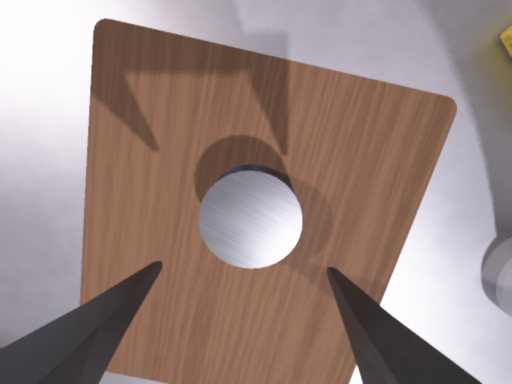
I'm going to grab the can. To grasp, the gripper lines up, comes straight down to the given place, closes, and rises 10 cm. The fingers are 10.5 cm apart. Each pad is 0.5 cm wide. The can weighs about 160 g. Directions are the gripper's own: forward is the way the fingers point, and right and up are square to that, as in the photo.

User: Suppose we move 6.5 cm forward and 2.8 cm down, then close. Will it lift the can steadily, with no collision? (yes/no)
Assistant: no

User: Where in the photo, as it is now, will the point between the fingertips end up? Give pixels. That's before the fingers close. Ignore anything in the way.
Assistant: (249, 256)

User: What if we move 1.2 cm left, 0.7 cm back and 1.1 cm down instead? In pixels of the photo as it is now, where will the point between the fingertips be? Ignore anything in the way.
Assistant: (223, 287)

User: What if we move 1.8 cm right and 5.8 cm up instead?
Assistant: (276, 178)

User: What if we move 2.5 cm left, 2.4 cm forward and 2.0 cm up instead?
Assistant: (211, 222)

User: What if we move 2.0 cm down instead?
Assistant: (243, 293)

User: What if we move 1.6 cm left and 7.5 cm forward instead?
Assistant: (232, 222)

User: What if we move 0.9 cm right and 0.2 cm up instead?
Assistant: (257, 264)

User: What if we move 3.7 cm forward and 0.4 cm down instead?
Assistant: (247, 246)

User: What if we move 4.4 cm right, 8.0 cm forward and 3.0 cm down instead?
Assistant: (295, 253)
